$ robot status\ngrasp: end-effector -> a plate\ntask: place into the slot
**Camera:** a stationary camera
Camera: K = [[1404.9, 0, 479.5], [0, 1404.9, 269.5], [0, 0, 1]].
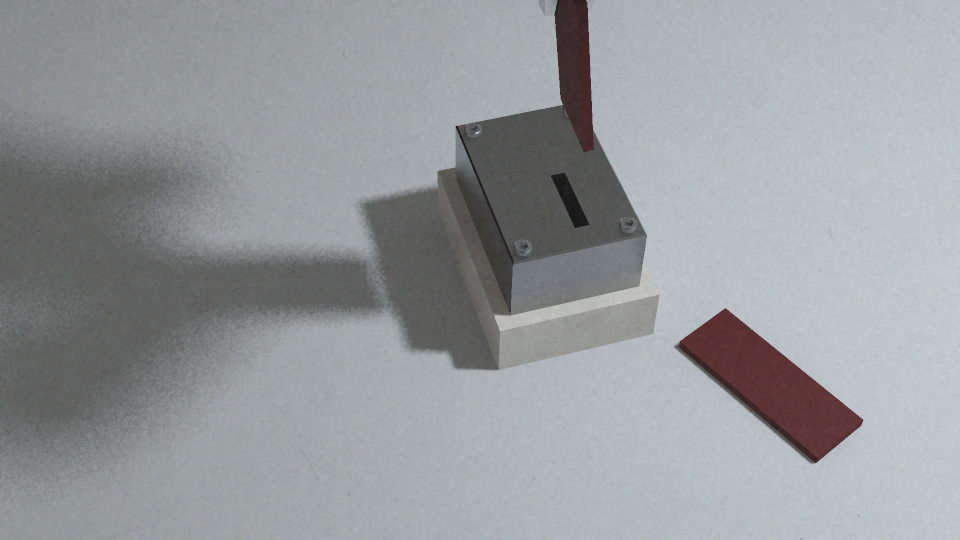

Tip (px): (576, 124)
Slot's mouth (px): (569, 199)
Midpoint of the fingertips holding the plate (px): (564, 8)
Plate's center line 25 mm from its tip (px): (574, 75)
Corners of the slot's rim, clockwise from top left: (550, 175), (564, 172), (589, 224), (574, 228)
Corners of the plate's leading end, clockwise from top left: (560, 99), (570, 96), (593, 150), (583, 152)
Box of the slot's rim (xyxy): [550, 172, 589, 228]
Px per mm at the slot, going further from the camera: 1.9
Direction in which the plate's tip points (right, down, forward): [0.09, 0.56, 0.82]
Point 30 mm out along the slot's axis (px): (574, 141)
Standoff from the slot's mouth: 43.5 mm
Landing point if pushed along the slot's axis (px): (569, 209)
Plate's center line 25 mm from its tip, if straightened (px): (581, 69)
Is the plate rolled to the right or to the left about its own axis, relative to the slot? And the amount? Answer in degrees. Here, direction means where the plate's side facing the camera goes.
1 degree left
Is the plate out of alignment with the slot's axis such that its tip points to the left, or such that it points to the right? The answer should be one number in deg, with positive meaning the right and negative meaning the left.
5
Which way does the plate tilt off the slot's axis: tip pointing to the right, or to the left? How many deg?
5 degrees right
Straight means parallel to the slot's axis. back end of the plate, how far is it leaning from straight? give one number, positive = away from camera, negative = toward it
-7°
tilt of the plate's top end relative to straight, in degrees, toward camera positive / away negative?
+7°
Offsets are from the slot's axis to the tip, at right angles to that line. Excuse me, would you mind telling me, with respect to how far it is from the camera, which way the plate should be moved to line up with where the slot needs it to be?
Farther from the camera
